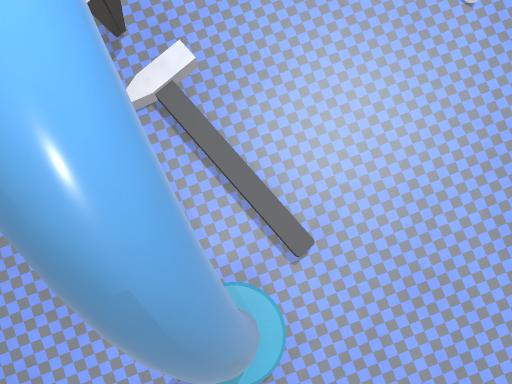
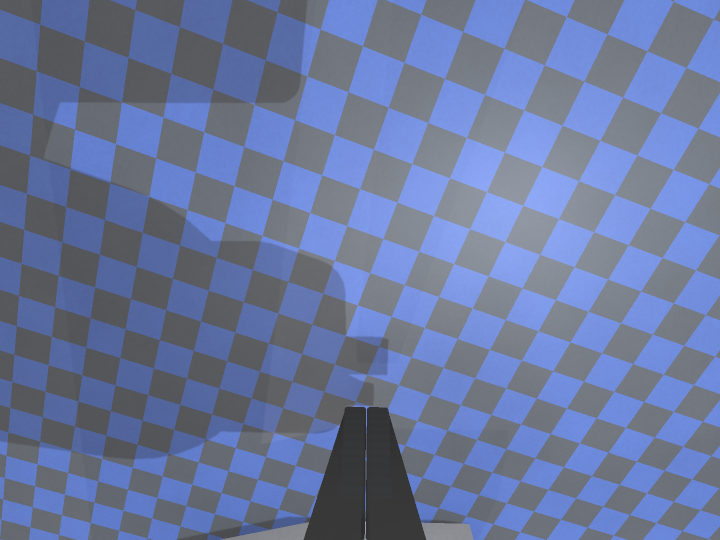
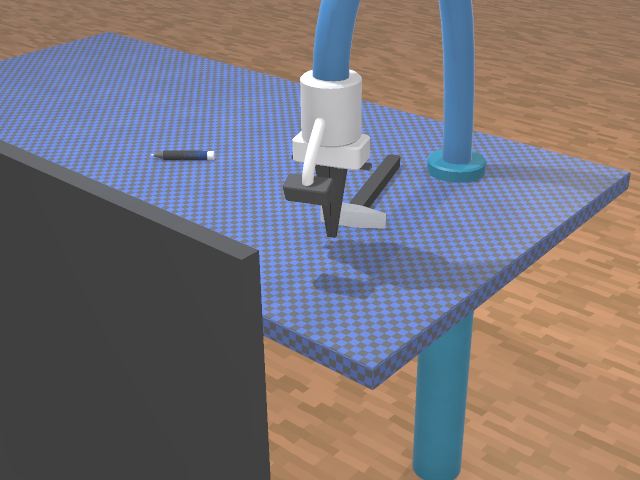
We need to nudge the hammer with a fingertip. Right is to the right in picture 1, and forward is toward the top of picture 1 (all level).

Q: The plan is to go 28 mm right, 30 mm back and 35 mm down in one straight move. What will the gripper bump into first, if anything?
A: The table
